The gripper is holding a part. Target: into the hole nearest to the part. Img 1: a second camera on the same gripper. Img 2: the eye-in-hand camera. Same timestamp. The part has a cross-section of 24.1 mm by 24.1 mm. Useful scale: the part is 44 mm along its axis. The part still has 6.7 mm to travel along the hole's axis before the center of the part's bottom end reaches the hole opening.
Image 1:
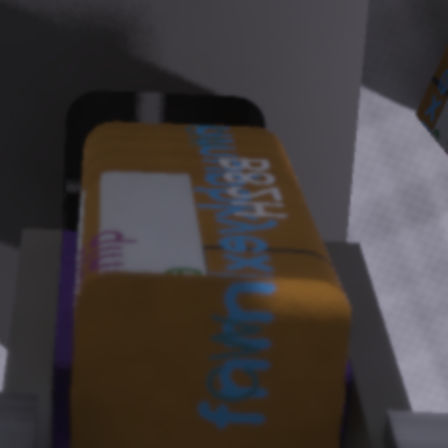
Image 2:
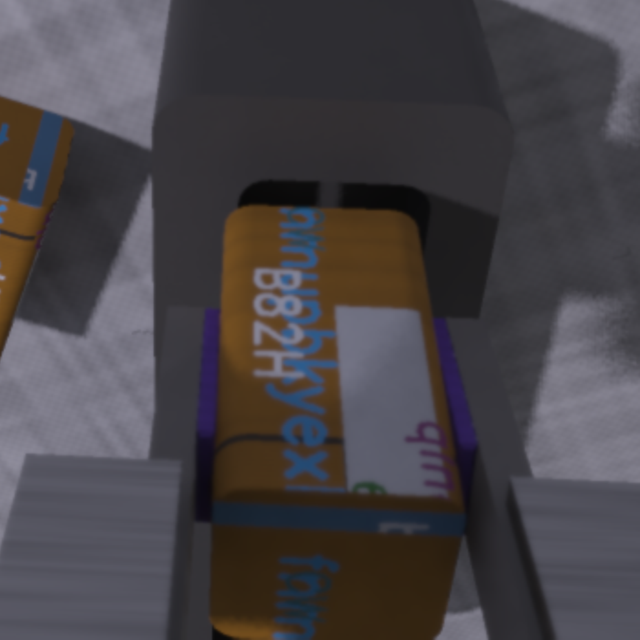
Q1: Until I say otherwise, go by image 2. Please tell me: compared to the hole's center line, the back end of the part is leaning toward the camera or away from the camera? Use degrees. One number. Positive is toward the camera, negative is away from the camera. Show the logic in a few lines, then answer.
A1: Leading end at (316, 281)
30 mm back along its center line: (325, 463)
If it were straight, that would be at (325, 464)
The difference has a component of 1.3 px toward the camera
At about 6.13 px/mm, that's 1.3 / 6.13 = 0.2 mm
Its back end leans asin(0.2 / 30) = 0° that way
Answer: 0
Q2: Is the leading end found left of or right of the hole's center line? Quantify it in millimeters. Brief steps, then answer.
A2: Leading end at (316, 281), hole at (329, 256)
Gap along the axis ≈ 6.7 mm
Pushed straight in, it lands at (314, 248)
Its miss has a component of 13.9 px left
Scale that way ≈ 7.49 px/mm
Offset = 13.9 / 7.49 = 1.9 mm
Answer: Left, 1.9 mm
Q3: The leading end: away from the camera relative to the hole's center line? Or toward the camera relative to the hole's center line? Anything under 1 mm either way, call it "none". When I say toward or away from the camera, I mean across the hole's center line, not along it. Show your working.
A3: Image 2: leading end at (316, 281), hole at (329, 256)
Image 1: leading end at (180, 218), hole at (161, 188)
Let g be the gap along the axis, d the offset away from image 2's camera, and s the offset to the right in image 2
s ≈ -1.9 mm
In image 2 it looks 3.1 mm out along the axis: 0.65 g + 0.76 d + 0.01 s = 3.1
In image 1 it looks 3.9 mm out along the axis: 0.34 g - 0.94 d - 0.04 s = 3.9
Solving: g = 6.7 mm, d = -1.6 mm
Answer: Toward
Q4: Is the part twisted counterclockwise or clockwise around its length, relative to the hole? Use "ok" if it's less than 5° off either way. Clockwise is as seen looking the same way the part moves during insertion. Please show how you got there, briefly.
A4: Across its leading end, its midline runs from (223, 277) to (410, 285)
Matched to the hole, that would run from (223, 277) to (409, 285)
So it's rolled about 0°
Answer: ok
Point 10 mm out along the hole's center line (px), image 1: (165, 216)
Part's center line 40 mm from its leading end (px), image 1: (203, 380)
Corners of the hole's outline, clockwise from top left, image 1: (66, 89), (268, 97), (254, 284), (60, 275)
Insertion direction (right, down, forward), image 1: [0.05, -0.24, 0.97]
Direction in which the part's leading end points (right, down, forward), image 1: [0.05, -0.25, 0.97]
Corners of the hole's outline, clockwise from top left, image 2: (238, 178), (434, 185), (412, 328), (233, 321)
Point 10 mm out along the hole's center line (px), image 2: (332, 307)
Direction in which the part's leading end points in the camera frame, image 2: [0.06, -0.57, 0.82]
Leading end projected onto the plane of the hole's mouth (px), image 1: (177, 199)
